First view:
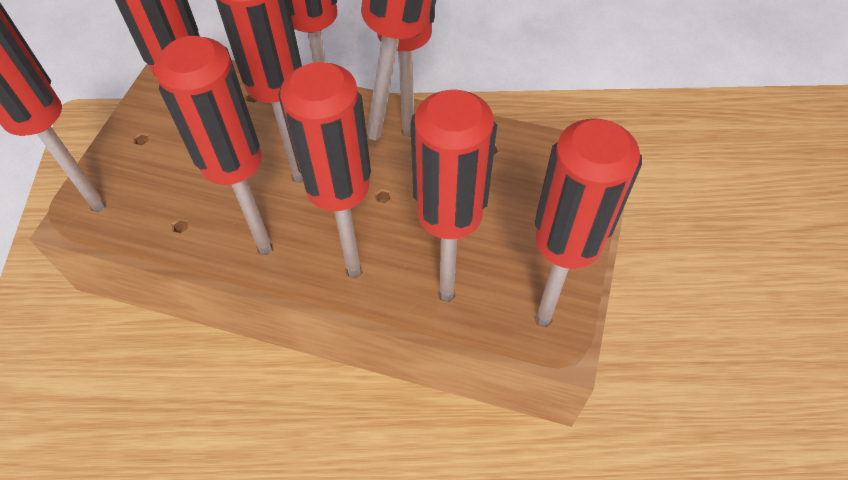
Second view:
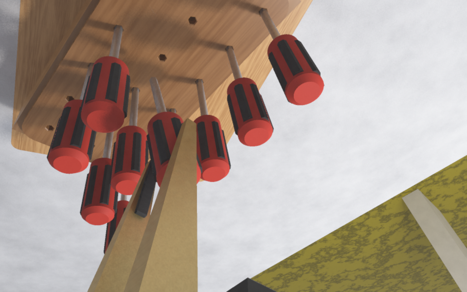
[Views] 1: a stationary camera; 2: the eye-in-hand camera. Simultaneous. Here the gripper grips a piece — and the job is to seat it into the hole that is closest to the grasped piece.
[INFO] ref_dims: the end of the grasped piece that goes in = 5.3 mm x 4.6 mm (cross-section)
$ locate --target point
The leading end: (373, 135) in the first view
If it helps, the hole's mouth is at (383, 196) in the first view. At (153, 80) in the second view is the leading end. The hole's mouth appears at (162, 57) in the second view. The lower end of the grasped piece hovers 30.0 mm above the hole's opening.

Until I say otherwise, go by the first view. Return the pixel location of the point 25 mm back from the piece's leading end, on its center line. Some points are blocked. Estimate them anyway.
(381, 91)

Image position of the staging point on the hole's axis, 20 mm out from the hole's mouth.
(379, 165)

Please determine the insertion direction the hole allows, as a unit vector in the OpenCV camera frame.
[0.01, 0.52, 0.85]

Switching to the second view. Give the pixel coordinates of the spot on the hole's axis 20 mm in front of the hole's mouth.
(162, 72)

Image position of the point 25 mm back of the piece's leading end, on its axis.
(157, 97)

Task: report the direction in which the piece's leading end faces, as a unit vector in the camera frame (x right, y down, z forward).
[-0.29, -0.57, 0.77]

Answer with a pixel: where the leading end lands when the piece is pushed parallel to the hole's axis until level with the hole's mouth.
(153, 57)

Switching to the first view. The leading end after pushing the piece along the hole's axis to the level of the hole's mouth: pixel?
(379, 184)

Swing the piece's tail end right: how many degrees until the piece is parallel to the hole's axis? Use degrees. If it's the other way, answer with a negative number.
-9

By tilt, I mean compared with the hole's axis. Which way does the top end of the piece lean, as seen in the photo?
Right

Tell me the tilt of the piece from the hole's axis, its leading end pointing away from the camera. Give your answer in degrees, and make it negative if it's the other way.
5

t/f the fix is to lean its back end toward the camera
false

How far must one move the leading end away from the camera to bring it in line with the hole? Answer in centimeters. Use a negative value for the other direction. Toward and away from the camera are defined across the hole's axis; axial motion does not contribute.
-0.60

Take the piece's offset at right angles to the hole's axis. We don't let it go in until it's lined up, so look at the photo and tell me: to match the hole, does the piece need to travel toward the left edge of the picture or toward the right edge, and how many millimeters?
Toward the right edge, 1.1 mm

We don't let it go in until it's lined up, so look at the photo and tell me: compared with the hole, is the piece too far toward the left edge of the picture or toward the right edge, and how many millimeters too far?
Toward the left edge, 1.1 mm
